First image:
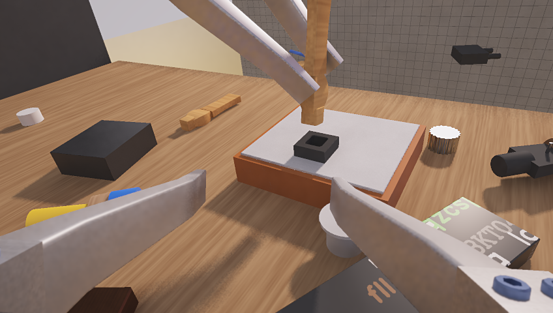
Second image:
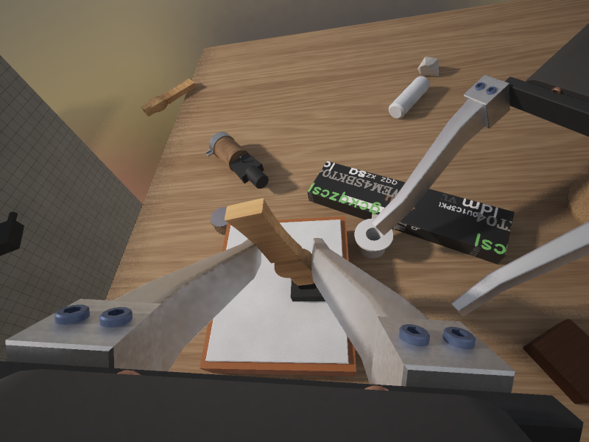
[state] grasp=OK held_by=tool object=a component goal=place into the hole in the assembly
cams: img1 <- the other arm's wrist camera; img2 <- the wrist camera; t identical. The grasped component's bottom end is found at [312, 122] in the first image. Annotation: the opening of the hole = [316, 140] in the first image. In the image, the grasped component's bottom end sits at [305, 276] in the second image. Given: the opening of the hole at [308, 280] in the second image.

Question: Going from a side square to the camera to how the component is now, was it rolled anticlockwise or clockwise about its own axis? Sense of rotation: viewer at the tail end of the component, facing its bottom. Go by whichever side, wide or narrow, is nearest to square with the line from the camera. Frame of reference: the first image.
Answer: Clockwise

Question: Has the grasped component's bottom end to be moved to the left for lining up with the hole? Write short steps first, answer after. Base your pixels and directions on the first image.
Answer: Bottom at [312, 122], hole at [316, 140]
Gap along the axis ≈ 12.2 mm
Pushed straight in, it lands at [312, 139]
Its miss has a component of 3.7 px to the left
Scale that way ≈ 1.57 px/mm
Offset = 3.7 / 1.57 = 2.4 mm
So: No

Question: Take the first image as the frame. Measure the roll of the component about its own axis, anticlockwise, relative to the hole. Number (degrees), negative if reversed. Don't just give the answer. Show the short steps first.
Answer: Across its bottom, its midline runs from [304, 121] to [319, 124]
Matched to the hole, that would run from [304, 121] to [319, 124]
So it's rolled about 0°
So: 0

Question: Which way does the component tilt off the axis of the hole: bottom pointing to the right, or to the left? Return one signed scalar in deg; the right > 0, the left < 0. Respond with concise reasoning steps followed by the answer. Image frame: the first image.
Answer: Bottom at [312, 122]
50 mm back along its center line: [317, 37]
If it were straight, that would be at [309, 40]
The difference has a component of 8.4 px to the right
At about 1.81 px/mm, that's 8.4 / 1.81 = 4.6 mm
Its tail end leans asin(4.6 / 50) = 5° that way, so its bottom points to the left
So: -5

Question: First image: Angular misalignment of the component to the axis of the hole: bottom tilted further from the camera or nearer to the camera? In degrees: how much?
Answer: Nearer, 12 deg
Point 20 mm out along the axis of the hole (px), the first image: [315, 112]
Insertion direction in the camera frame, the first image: [0.09, 0.84, 0.53]
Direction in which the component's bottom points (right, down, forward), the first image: [-0.02, 0.93, 0.36]
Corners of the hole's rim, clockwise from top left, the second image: [299, 271], [317, 271], [317, 288], [298, 288]
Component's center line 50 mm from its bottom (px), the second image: [268, 236]
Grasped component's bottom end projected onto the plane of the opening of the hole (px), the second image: [308, 284]

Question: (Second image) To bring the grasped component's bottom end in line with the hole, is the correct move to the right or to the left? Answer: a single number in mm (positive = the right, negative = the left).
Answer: 0.7

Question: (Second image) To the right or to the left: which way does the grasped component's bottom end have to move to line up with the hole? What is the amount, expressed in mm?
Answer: Right, 0.7 mm
